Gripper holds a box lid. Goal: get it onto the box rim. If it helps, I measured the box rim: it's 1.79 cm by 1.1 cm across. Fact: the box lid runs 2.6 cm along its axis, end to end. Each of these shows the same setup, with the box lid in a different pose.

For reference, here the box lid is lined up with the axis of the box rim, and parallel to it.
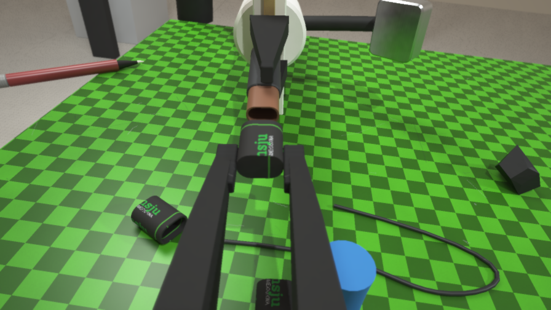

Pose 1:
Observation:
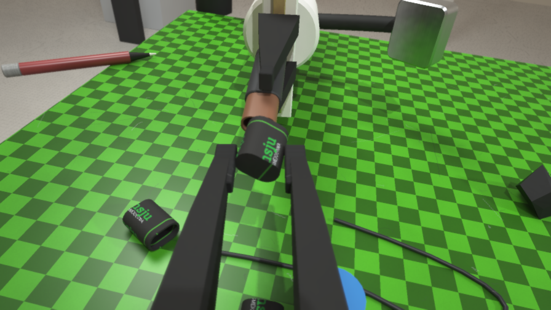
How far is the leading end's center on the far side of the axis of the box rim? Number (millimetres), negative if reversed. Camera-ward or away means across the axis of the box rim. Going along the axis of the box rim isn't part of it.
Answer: 0.7

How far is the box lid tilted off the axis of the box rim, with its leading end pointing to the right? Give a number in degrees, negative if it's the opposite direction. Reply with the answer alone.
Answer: 5

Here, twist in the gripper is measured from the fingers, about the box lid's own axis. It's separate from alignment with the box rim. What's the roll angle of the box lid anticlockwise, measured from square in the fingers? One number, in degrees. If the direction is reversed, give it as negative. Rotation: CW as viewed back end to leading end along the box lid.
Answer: -28

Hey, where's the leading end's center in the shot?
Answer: (268, 130)

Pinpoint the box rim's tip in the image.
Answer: (258, 125)

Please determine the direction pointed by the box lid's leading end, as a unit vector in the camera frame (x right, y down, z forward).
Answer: [0.17, -0.71, 0.68]

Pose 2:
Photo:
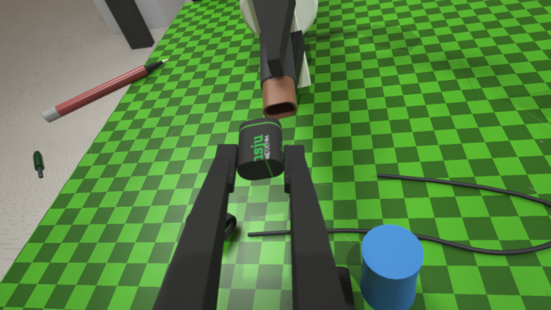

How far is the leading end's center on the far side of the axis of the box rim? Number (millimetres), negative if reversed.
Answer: 1.2

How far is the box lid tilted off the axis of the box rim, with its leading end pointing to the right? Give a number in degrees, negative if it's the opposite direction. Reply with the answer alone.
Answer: 0

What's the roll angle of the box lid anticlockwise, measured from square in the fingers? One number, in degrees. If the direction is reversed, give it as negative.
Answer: 14

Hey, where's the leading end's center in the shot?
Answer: (260, 128)

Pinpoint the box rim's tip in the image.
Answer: (280, 110)

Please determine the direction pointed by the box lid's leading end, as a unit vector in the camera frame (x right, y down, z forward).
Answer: [-0.04, -0.77, 0.63]

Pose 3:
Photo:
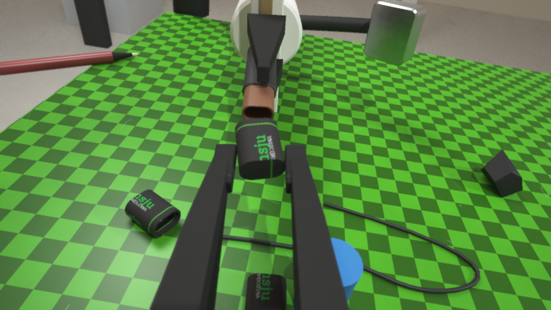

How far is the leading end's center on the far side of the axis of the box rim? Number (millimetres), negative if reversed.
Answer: -4.2

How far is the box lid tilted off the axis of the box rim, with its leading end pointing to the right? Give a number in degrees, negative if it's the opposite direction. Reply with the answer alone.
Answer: -9

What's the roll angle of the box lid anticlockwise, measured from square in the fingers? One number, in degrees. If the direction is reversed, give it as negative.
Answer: -1

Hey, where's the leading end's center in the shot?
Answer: (256, 128)

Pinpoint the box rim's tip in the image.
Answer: (257, 114)

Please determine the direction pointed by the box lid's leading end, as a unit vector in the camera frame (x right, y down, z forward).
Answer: [-0.15, -0.77, 0.62]
